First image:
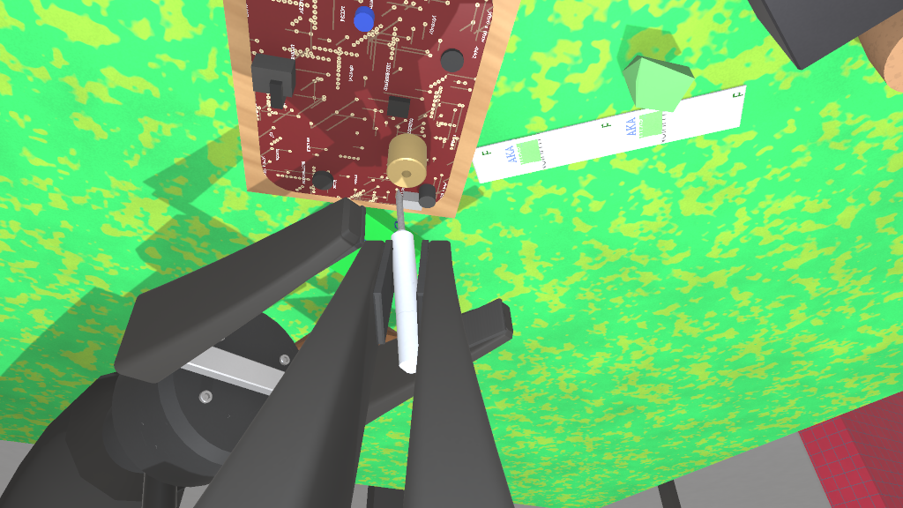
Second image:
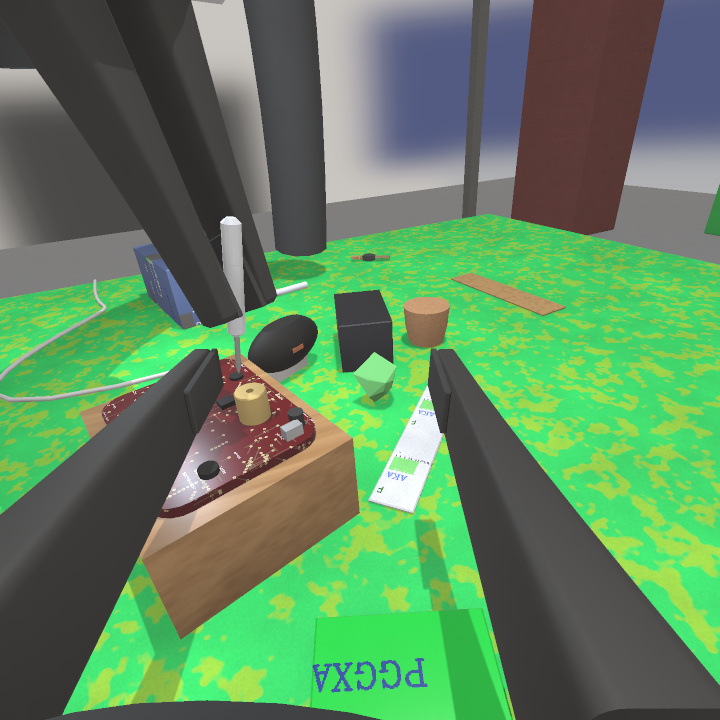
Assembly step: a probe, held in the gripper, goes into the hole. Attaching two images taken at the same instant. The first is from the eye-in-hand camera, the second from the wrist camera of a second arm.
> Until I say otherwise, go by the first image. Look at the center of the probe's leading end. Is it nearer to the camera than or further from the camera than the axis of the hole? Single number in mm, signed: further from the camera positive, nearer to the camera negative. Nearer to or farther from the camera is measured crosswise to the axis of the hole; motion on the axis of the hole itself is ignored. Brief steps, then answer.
The first image: leading end at (398, 189), hole at (406, 174)
The second image: leading end at (238, 373), hole at (249, 390)
Let g be the gap along the axis, d the offset away from the first image's camera, and s the offset to the right in the first image
s ≈ -2.2 mm
In the first image it looks 4.6 mm out along the axis: 0.67 g + 0.74 d + 0.01 s = 4.6
In the second image it looks 7.3 mm out along the axis: 0.86 g - 0.47 d + 0.22 s = 7.3
Solving: g = 8.3 mm, d = -1.3 mm
So: -1.3

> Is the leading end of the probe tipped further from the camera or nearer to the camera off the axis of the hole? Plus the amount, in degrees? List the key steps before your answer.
Leading end at (398, 189)
50 mm back along its center line: (410, 344)
If it were straight, that would be at (388, 334)
The difference has a component of 11.4 px further from the camera
At about 2.1 px/mm, that's 11.4 / 2.1 = 5.4 mm
Its rear end leans asin(5.4 / 50) = 6° that way, so its leading end points nearer to the camera
So: Nearer, 6°

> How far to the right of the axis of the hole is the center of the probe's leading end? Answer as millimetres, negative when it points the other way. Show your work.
Leading end at (398, 189), hole at (406, 174)
Gap along the axis ≈ 8.4 mm
Pushed straight in, it lands at (399, 170)
Its miss has a component of 7.0 px to the left
Scale that way ≈ 3.24 px/mm
Offset = 7.0 / 3.24 = 2.2 mm
So: -2.2

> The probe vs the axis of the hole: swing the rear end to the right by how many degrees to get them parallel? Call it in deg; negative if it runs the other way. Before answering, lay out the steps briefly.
Leading end at (398, 189)
50 mm back along its center line: (410, 344)
If it were straight, that would be at (388, 334)
The difference has a component of 23.2 px to the right
At about 4.12 px/mm, that's 23.2 / 4.12 = 5.6 mm
Its rear end leans asin(5.6 / 50) = 6° that way, so its leading end points to the left
So: -6
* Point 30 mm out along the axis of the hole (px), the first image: (402, 247)
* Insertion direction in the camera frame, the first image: [-0.02, -0.77, 0.64]
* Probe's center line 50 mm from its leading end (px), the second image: (231, 239)
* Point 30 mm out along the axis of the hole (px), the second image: (233, 319)
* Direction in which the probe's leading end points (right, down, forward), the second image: [-0.09, 0.87, 0.49]
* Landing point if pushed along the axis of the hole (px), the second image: (243, 391)

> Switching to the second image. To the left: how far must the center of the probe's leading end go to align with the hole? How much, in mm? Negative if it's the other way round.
-2.5

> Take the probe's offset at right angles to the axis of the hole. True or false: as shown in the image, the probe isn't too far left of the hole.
False
